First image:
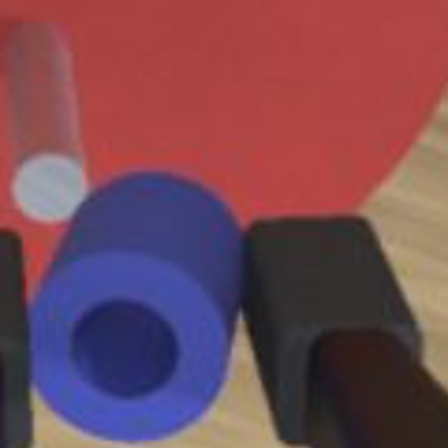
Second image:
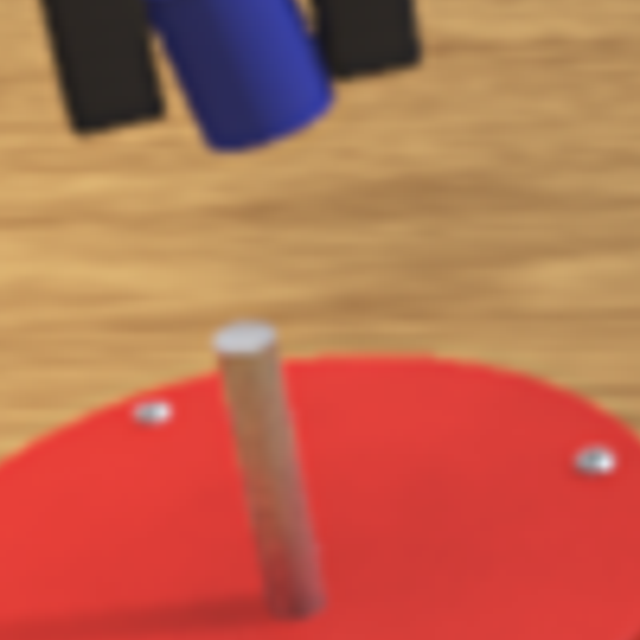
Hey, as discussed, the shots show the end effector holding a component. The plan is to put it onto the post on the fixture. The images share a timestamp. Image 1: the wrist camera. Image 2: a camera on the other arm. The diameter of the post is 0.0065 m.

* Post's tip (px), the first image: (50, 188)
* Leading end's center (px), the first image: (154, 257)
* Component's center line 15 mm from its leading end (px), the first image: (129, 333)
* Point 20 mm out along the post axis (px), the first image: (61, 292)
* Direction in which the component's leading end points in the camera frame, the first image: [0.21, -0.36, 0.91]
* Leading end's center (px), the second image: (271, 119)
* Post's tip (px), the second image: (244, 337)
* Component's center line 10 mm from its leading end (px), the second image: (232, 29)
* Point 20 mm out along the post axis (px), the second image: (209, 162)
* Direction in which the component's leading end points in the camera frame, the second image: [0.32, 0.77, 0.56]
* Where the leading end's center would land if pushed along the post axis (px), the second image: (305, 307)
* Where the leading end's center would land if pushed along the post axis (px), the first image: (132, 148)
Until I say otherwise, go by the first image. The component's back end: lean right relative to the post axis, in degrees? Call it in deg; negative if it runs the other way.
-11.2
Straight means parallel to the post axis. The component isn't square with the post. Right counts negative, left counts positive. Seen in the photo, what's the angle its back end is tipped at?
11.2°
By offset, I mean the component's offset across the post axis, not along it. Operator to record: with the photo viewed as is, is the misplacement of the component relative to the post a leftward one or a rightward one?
Rightward
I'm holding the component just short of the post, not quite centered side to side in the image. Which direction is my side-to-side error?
Rightward.
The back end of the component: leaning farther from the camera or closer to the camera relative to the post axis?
Closer
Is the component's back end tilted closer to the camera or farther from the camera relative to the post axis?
Closer
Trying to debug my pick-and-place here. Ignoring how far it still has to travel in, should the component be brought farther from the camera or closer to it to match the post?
Farther
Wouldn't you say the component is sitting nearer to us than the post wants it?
Yes
